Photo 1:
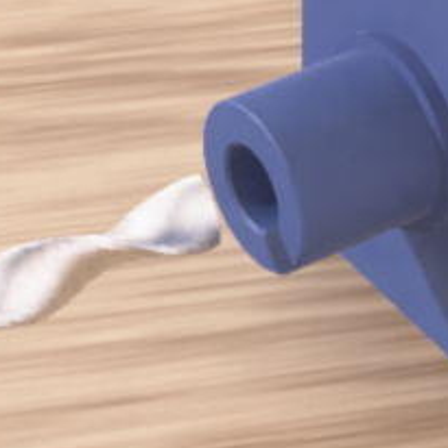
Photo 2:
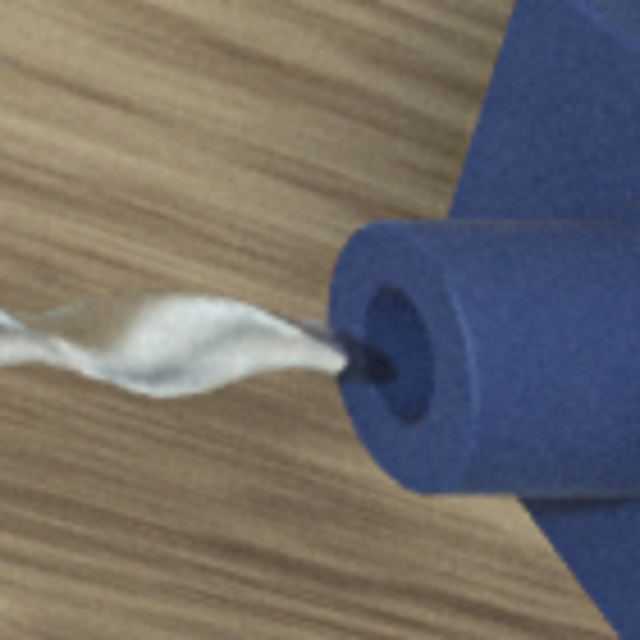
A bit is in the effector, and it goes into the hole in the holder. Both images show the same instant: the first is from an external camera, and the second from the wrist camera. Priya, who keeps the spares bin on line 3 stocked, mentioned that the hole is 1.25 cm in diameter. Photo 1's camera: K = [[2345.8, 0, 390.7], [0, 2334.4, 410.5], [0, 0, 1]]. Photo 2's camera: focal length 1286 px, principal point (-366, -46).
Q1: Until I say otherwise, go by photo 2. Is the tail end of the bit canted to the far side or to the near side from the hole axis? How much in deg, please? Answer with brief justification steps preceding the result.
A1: If it were straight, the bit would be seen about 65° from end-on
It's seen about 65° from end-on
Its tail end leans 65 - 65 = 0°
Answer: 0 degrees
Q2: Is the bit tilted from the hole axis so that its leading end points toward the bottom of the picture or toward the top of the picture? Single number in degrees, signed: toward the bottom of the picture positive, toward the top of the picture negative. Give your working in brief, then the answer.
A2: Leading end at (318, 345)
20 mm back along its center line: (109, 340)
If it were straight, that would be at (109, 345)
The difference has a component of 4.6 px toward the top of the picture
At about 10.81 px/mm, that's 4.6 / 10.81 = 0.4 mm
Its tail end leans asin(0.4 / 20) = 1° that way, so its leading end points toward the bottom of the picture
Answer: 1
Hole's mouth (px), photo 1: (251, 189)
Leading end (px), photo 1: (208, 210)
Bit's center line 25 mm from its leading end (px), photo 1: (43, 277)
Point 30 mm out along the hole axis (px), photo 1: (56, 268)
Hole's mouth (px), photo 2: (392, 353)
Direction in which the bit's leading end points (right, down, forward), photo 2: [1.00, 0.01, -0.04]
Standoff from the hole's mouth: 6.7 mm
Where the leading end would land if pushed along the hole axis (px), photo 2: (388, 344)
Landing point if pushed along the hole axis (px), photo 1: (249, 193)
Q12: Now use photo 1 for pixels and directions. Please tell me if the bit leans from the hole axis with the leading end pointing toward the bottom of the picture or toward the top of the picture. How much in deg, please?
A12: 0 degrees
